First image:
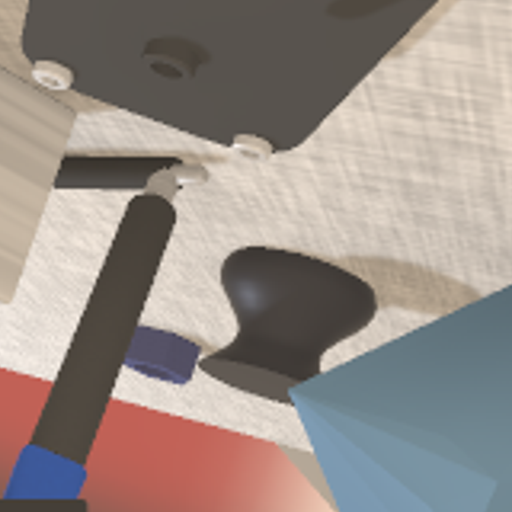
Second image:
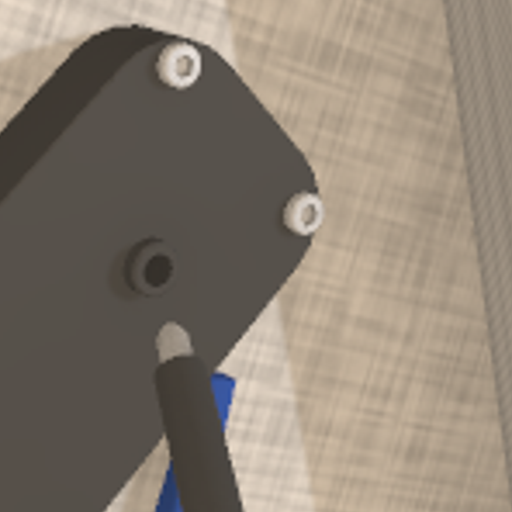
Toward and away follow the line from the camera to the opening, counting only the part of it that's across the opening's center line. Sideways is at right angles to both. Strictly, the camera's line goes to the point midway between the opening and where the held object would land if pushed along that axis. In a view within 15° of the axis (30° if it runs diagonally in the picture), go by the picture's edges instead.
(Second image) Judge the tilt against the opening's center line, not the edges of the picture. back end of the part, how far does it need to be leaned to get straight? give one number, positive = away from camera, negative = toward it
+5°
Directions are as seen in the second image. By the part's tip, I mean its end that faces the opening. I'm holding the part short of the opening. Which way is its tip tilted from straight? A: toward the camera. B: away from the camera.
B
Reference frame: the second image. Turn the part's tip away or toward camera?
toward
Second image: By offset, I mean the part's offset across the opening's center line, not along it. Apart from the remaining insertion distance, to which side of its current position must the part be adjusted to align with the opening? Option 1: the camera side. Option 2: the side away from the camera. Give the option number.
2
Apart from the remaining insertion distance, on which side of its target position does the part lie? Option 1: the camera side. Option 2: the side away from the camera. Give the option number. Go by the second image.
1
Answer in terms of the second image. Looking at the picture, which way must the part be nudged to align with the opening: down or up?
Up
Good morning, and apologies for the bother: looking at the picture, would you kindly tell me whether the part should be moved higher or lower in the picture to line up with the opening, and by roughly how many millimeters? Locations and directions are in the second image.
Higher, by 6 mm
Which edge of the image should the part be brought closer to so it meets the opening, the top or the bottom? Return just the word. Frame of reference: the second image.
top
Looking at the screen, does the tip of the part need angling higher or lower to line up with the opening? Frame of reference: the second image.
Lower
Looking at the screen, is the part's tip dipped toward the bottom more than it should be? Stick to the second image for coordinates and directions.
No
